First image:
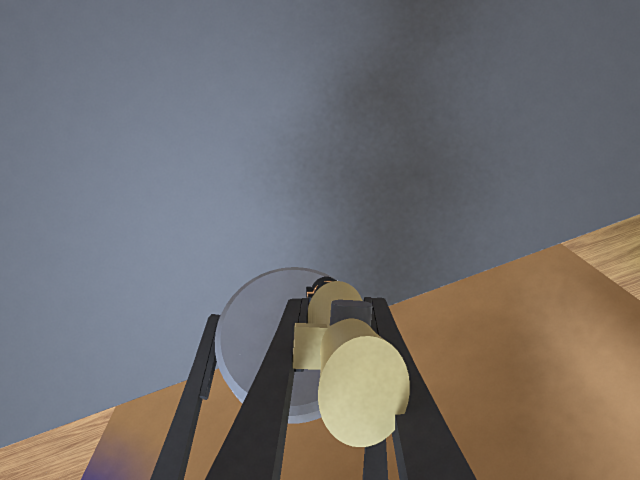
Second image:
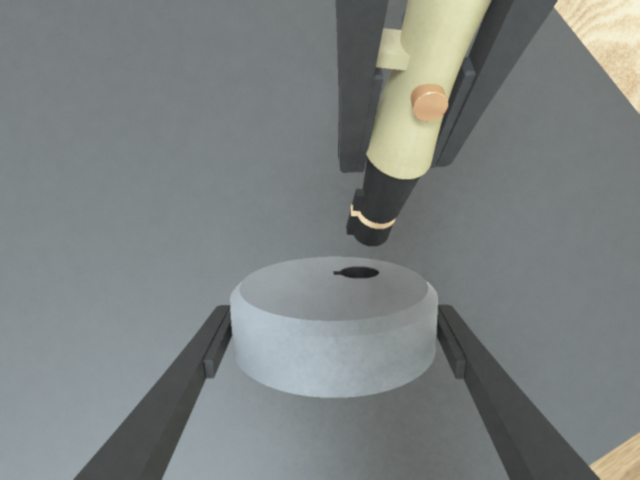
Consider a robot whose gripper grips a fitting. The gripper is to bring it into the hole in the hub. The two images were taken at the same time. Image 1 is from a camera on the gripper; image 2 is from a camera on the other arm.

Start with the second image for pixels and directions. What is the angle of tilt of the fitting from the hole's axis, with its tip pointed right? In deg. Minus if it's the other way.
-11
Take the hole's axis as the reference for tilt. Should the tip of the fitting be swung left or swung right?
It should be swung right.
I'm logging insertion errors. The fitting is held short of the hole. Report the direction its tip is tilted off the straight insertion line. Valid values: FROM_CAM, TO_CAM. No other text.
FROM_CAM
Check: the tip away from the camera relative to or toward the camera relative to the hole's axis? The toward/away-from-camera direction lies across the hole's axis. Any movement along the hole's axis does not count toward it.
away
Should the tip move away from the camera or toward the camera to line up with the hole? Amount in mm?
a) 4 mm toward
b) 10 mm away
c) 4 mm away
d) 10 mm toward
a
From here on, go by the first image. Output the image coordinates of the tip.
[326, 291]
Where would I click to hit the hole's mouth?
[315, 312]
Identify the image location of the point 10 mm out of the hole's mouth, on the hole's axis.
[315, 300]
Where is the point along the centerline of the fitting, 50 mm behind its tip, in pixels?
[346, 344]
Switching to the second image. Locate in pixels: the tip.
[369, 232]
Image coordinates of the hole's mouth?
[359, 272]
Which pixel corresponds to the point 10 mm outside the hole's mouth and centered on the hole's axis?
[359, 236]
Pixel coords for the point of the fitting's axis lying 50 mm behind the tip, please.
[426, 63]
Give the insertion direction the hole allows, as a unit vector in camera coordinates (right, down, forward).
[0.02, 0.97, 0.24]
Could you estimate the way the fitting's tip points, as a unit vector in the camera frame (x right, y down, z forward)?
[-0.12, 0.62, 0.78]
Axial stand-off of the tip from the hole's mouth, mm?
10 mm
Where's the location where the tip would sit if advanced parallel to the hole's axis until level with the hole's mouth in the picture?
[369, 268]
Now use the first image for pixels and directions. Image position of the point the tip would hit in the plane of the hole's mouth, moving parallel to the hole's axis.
[325, 303]
